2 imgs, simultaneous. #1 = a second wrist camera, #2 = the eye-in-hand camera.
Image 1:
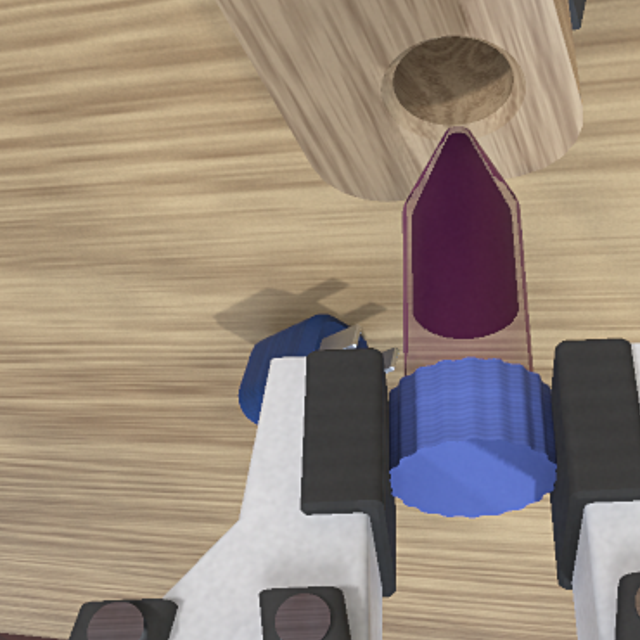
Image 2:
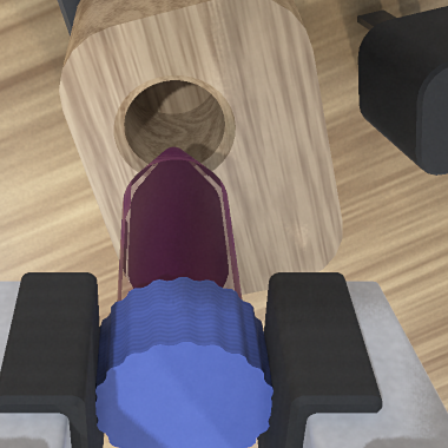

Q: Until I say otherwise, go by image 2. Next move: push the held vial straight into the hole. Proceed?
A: Yes. It's lined up and straight, so push it straight in.
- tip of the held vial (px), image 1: (458, 135)
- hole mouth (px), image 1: (453, 91)
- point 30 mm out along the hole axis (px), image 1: (463, 281)
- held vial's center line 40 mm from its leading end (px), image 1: (470, 418)
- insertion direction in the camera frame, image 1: [-0.05, -0.82, 0.57]
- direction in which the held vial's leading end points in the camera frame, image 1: [-0.04, -0.82, 0.57]
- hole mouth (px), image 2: (174, 131)
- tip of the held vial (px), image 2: (173, 157)
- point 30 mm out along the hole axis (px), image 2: (178, 250)
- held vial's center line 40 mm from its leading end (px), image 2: (181, 355)
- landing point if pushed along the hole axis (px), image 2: (172, 131)
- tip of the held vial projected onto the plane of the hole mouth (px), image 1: (455, 91)

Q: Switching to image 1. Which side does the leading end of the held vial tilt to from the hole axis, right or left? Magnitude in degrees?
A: 0°
